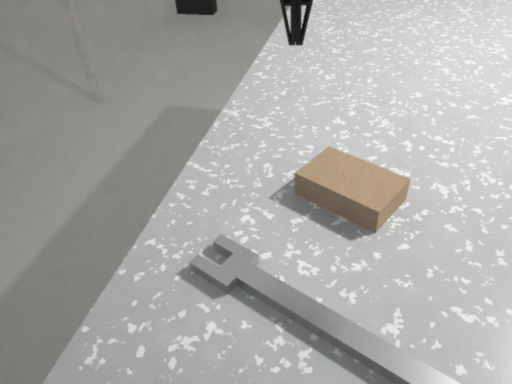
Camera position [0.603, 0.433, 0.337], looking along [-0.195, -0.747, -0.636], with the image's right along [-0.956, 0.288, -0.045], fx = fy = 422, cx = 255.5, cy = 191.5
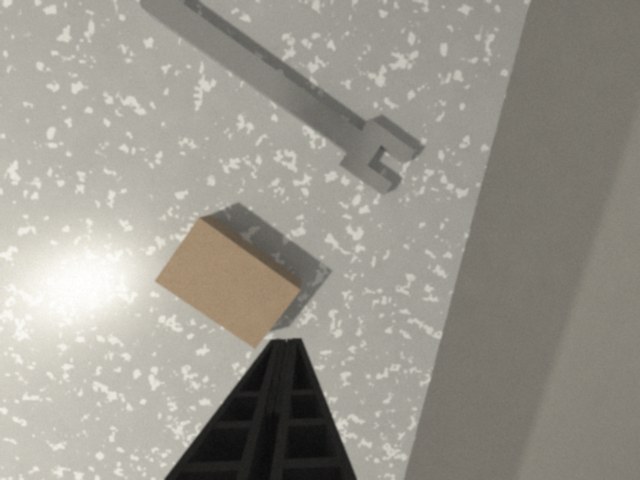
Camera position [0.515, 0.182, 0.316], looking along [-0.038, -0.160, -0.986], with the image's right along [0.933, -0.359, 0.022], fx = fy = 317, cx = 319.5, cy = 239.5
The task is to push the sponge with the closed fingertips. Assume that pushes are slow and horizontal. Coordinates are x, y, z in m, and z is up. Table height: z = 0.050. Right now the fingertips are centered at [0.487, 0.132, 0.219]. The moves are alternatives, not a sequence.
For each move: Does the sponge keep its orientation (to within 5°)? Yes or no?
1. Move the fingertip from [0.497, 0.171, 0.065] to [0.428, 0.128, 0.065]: No
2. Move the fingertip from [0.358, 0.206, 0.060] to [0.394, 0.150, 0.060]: No
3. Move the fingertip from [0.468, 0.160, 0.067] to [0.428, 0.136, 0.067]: Yes
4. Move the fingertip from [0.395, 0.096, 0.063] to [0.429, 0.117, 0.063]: No
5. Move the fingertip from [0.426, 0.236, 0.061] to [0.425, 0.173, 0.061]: Yes
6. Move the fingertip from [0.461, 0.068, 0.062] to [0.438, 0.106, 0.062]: Yes
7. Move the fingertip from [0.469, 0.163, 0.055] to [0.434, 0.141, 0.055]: Yes
